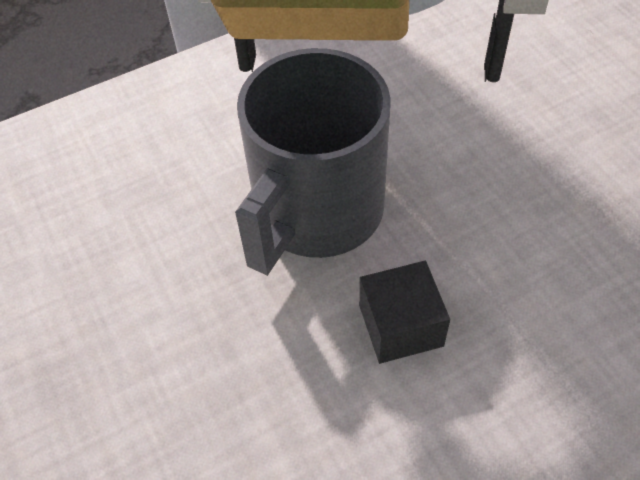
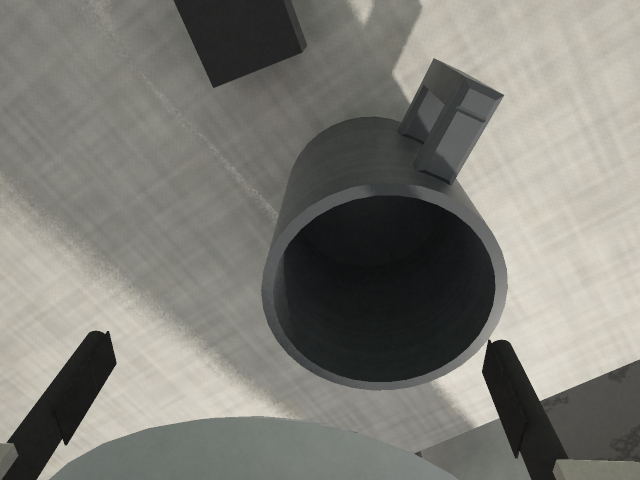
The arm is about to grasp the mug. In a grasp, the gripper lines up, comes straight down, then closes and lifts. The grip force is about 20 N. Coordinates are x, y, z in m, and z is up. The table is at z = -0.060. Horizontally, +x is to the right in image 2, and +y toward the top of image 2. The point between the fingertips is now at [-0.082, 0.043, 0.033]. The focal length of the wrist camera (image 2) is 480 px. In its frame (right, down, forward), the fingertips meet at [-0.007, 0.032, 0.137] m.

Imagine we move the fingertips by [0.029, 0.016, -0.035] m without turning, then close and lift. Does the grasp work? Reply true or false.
true
